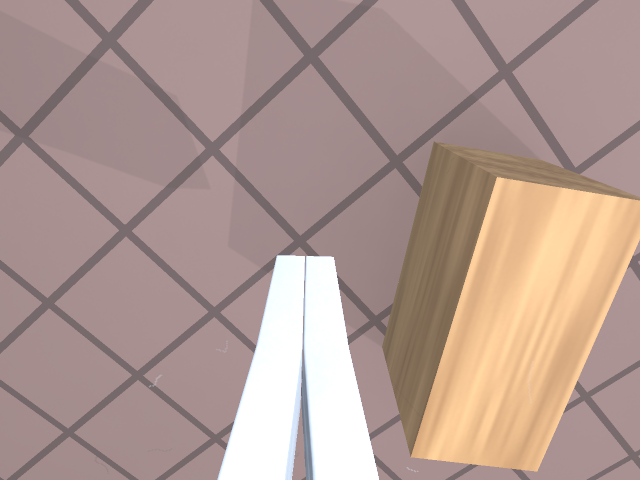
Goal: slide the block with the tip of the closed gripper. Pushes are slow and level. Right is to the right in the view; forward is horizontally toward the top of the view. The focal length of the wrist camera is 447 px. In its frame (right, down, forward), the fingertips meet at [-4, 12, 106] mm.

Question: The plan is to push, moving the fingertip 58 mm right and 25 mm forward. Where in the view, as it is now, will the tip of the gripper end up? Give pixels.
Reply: [567, 186]

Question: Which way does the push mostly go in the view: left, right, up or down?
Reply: right

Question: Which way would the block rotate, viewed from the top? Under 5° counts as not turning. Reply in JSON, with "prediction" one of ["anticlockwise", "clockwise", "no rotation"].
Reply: {"prediction": "clockwise"}

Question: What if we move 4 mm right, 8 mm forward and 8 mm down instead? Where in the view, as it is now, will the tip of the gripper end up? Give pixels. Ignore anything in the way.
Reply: [319, 246]

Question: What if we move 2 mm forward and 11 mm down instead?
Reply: [304, 264]

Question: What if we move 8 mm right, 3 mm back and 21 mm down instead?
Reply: [332, 263]
